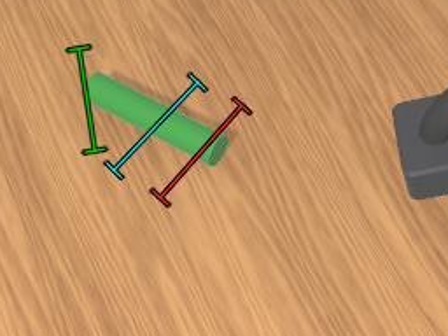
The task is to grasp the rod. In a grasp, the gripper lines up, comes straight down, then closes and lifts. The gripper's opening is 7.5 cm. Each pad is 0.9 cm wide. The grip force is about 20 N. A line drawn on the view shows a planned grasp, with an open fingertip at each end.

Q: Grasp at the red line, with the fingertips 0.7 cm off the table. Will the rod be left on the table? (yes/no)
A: no
